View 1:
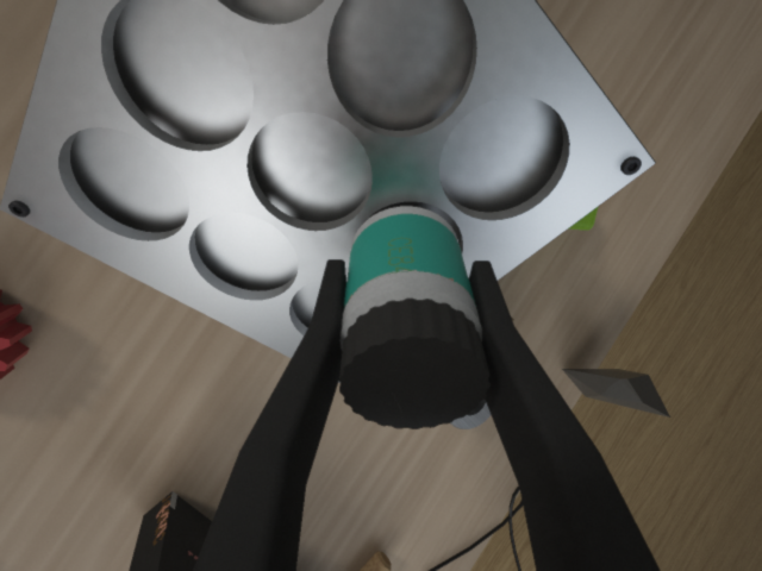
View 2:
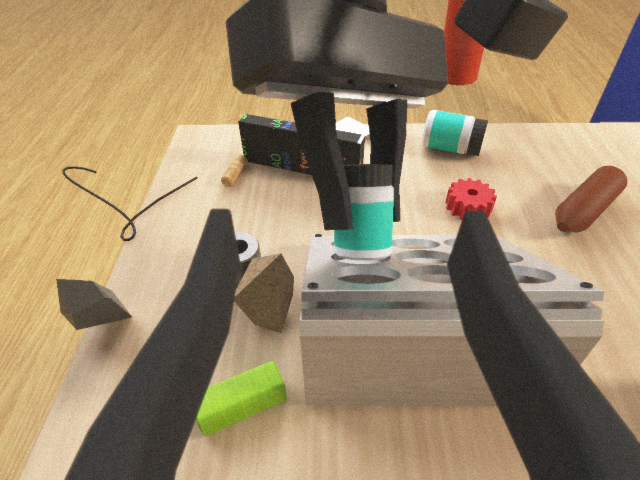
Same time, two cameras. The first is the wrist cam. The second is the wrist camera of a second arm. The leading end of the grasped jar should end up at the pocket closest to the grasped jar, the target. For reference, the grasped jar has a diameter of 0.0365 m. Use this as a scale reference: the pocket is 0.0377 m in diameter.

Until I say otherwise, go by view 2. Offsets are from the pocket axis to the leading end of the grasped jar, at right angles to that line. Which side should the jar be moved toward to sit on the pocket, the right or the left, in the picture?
left

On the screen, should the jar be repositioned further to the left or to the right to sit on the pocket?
It should be repositioned further to the left.
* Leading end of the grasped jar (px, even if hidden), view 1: (404, 251)
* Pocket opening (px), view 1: (408, 251)
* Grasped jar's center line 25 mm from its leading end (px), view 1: (407, 300)
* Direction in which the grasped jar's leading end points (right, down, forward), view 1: [0.01, -0.63, 0.78]
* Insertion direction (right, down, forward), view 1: [0.01, -0.63, 0.78]
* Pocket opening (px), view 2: (360, 256)
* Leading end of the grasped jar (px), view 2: (362, 254)
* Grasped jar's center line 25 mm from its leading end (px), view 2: (363, 215)
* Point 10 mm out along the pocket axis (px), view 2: (360, 241)
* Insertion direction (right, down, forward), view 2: [0.01, 0.98, 0.19]
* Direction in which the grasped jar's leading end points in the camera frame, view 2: [0.01, 0.98, 0.19]
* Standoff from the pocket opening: 1.3 mm
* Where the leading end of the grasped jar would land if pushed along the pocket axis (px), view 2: (362, 256)
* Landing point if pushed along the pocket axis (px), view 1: (404, 249)
